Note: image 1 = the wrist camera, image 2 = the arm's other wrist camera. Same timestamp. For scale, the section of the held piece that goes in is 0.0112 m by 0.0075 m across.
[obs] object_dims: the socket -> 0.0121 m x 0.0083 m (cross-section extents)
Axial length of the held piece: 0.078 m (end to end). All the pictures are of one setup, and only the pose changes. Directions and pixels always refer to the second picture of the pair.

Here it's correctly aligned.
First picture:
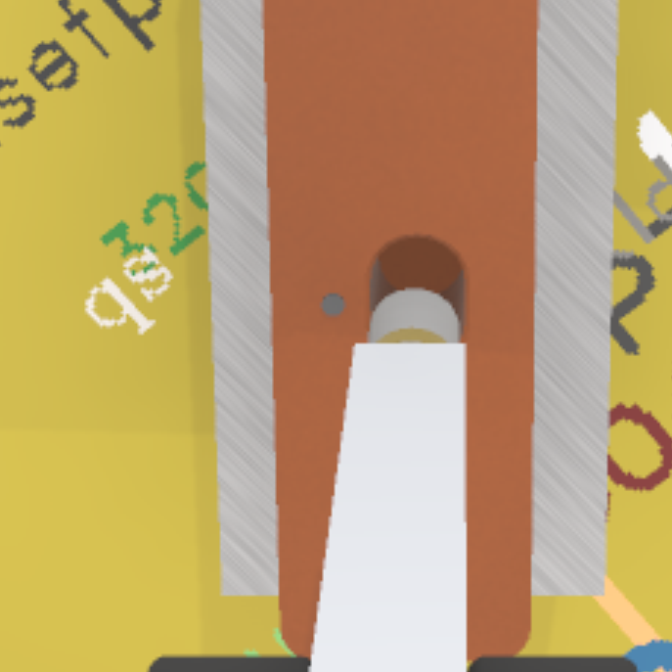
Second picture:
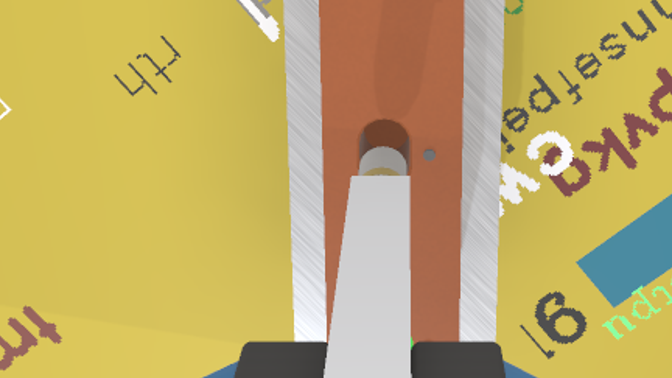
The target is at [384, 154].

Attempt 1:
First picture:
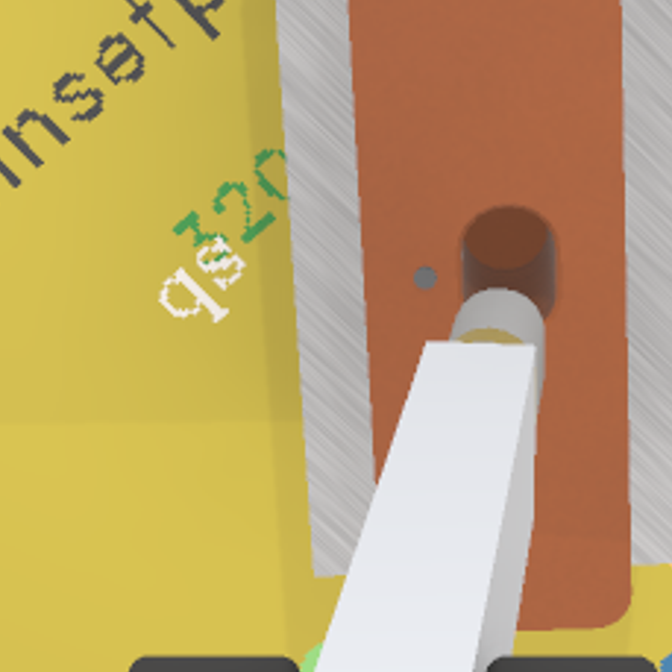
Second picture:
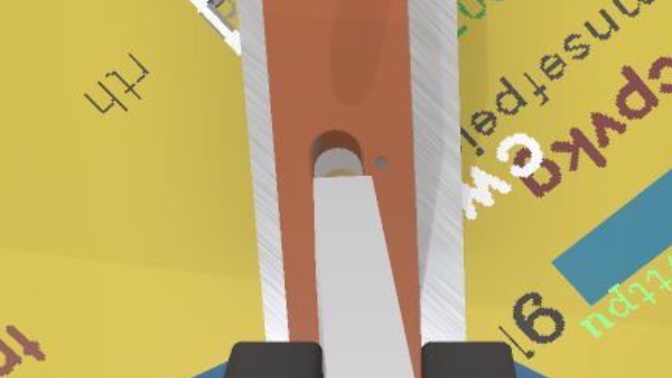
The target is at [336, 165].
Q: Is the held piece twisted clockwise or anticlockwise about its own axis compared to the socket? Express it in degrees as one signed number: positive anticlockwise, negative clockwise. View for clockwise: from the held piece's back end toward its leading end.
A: -2
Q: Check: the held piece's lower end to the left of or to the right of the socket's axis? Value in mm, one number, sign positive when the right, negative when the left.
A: 0

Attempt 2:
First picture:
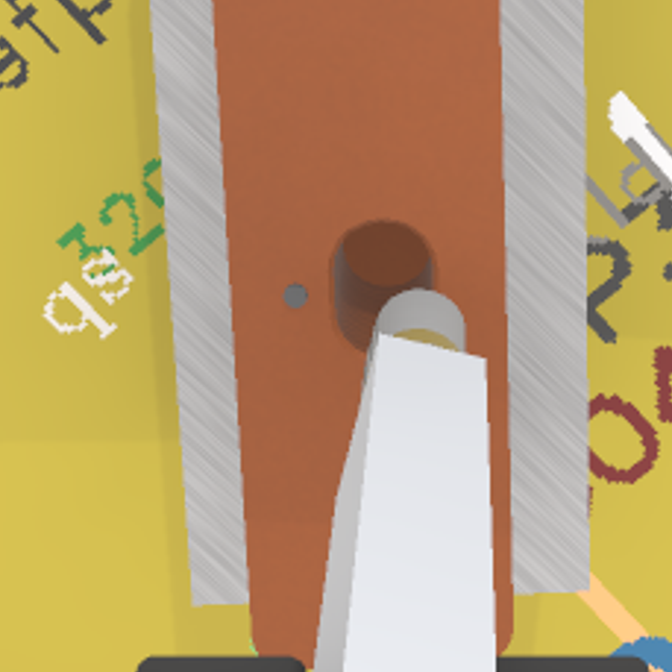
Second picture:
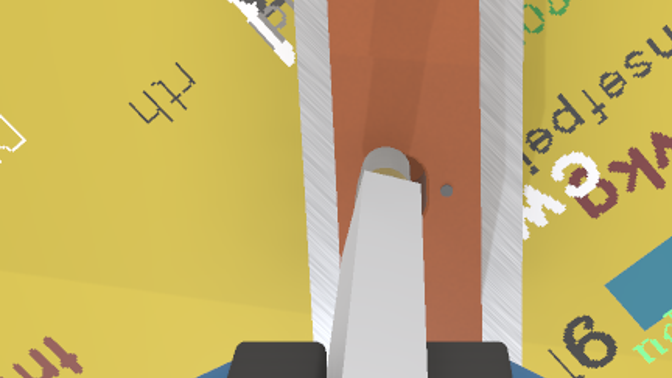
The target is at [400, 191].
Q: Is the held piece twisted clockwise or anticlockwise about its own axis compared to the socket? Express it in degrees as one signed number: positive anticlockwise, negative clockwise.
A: -16
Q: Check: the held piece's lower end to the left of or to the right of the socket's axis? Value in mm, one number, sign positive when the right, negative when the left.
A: -3

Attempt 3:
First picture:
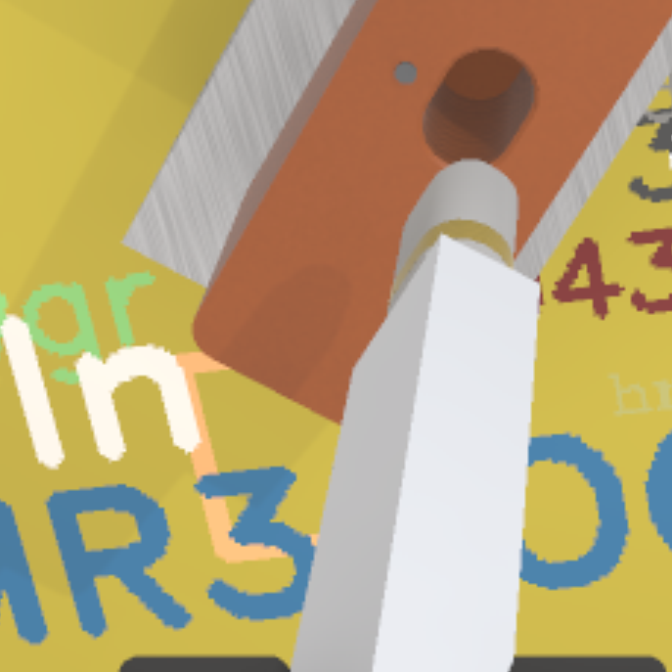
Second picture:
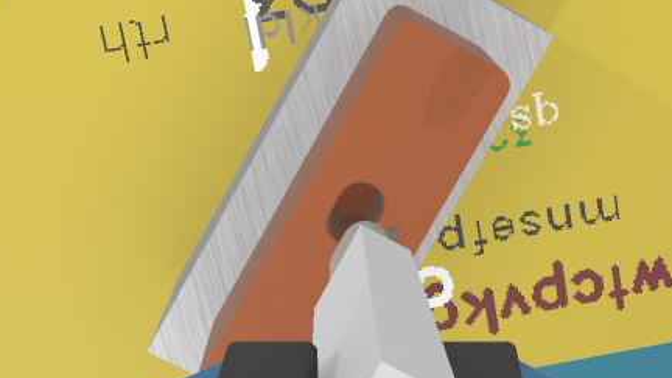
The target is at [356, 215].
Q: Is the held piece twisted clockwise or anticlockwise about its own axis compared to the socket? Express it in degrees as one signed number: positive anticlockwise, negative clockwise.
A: 0
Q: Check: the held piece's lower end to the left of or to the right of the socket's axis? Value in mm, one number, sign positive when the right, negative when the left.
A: 0

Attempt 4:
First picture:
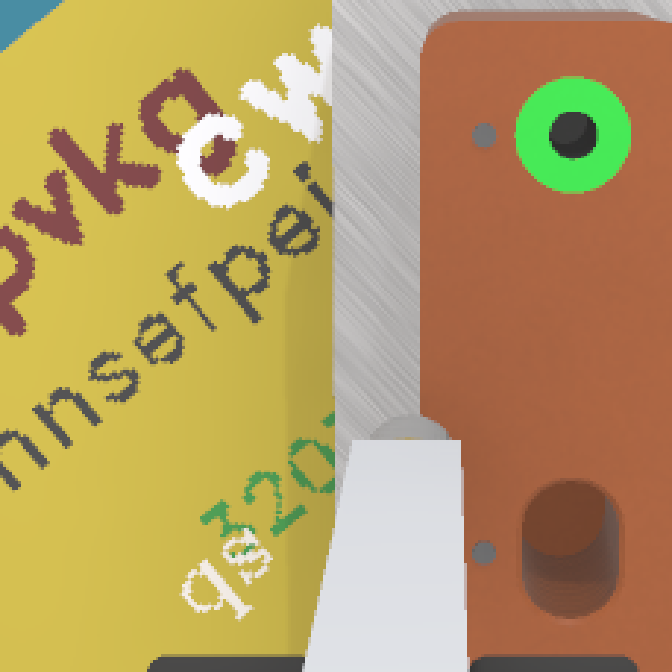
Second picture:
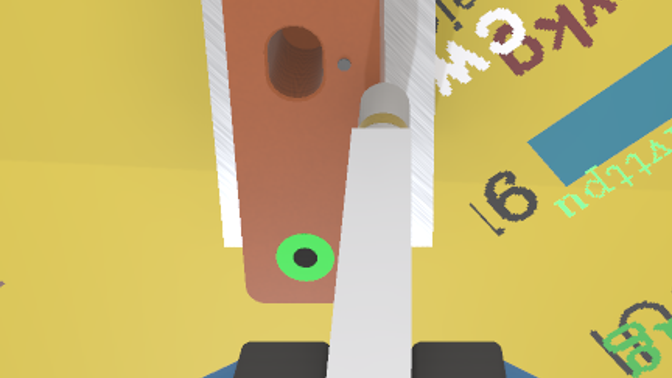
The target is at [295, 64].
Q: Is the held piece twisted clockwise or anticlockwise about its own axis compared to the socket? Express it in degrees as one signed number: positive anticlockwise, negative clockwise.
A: 0
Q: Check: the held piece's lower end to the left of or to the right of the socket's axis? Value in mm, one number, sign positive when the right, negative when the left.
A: +14
